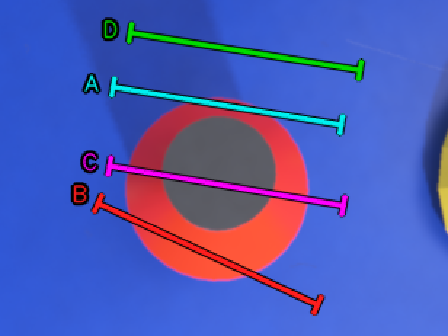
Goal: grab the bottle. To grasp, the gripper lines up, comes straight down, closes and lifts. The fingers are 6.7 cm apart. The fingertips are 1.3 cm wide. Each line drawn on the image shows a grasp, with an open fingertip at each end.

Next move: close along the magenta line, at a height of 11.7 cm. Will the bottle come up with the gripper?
Yes.
